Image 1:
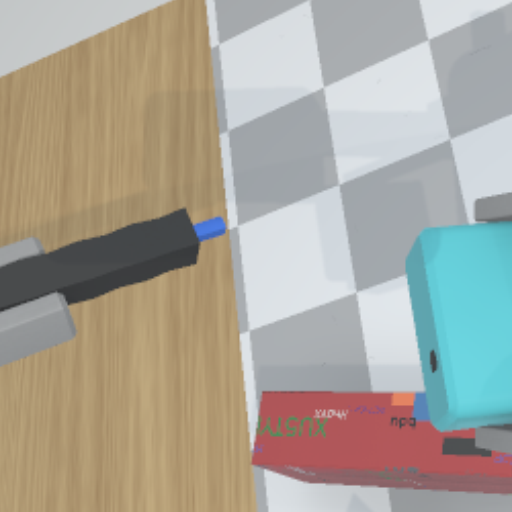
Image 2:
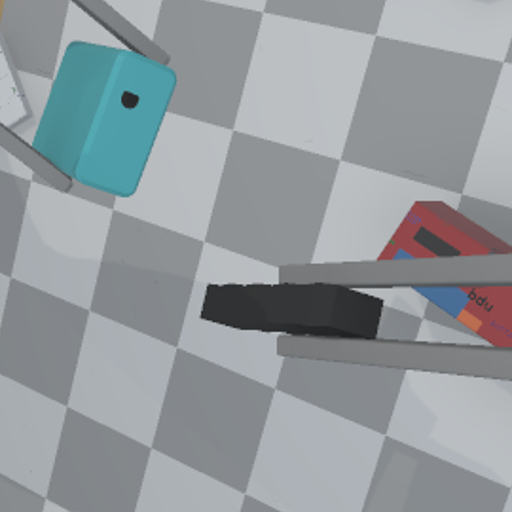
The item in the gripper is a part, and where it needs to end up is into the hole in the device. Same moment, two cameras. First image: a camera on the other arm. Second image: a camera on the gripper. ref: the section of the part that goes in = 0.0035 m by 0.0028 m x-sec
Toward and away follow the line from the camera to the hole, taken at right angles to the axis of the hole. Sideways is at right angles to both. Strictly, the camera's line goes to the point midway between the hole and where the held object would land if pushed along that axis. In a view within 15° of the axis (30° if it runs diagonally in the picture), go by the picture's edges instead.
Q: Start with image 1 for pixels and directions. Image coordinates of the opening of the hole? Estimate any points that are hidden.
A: (433, 363)

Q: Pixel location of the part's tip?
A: (223, 225)

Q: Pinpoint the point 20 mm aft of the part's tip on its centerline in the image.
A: (112, 262)

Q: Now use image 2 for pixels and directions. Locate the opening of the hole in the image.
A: (130, 99)

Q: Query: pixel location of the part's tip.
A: (211, 306)

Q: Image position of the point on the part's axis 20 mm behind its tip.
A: (262, 308)

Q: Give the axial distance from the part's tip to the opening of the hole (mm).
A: 28.0

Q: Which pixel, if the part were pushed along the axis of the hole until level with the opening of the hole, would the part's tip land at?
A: (154, 267)

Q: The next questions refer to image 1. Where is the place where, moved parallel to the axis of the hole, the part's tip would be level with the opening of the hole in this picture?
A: (380, 213)

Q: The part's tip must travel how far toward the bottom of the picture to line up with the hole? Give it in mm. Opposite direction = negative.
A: 25.0

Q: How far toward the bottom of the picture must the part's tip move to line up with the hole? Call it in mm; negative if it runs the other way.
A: 25.0

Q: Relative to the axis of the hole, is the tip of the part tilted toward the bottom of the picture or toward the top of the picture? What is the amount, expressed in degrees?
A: 14 degrees up

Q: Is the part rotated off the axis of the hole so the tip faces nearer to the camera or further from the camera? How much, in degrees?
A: 11 degrees further

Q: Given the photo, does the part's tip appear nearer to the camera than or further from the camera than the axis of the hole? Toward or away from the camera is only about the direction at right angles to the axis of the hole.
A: further

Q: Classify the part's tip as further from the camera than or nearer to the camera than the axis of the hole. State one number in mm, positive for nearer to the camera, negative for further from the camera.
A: -29.2

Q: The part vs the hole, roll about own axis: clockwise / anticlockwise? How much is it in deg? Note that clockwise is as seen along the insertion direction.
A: Can't tell exactly from this view: somewhere between 13 degrees clockwise and 16 degrees anticlockwise. A closer look or another angle would help.
